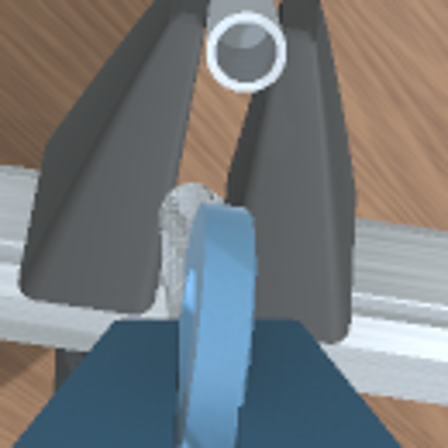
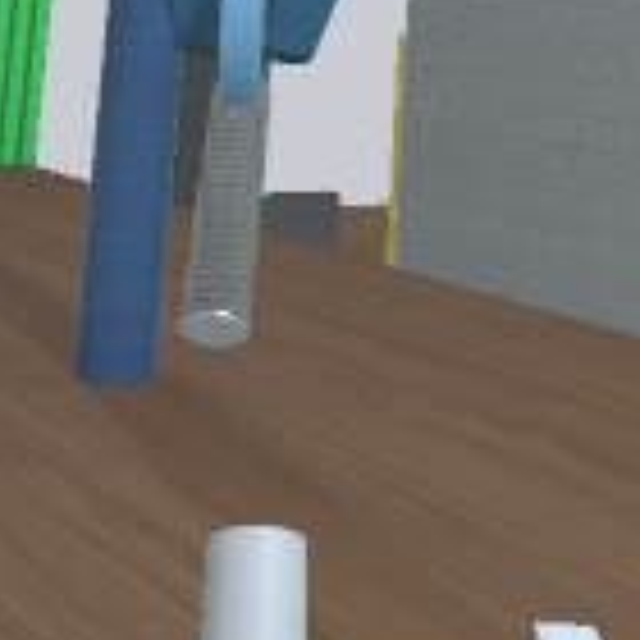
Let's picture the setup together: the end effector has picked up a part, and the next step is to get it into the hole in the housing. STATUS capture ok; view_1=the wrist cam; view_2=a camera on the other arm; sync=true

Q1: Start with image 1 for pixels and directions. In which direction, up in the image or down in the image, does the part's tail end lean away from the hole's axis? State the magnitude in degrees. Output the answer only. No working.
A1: Up, 1 degree
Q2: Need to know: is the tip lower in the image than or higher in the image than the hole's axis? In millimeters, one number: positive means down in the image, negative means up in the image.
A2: +17
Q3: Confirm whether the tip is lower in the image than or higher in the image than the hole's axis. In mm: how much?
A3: Lower, 17 mm
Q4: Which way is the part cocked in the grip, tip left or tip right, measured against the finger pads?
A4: Left
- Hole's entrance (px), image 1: (246, 52)
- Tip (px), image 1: (191, 212)
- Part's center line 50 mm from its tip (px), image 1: (213, 385)
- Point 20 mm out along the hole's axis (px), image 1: (250, 86)
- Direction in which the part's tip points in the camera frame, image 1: [-0.05, -0.06, 1.00]
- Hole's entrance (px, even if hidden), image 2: (257, 542)
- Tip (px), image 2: (213, 332)
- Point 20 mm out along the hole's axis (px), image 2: (263, 361)
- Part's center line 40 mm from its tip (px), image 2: (247, 44)
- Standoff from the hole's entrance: 15 mm
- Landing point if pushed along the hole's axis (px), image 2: (203, 484)
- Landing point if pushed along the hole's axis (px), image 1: (192, 175)
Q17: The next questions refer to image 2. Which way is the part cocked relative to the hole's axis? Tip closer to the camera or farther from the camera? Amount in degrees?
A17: Closer, 1 degree
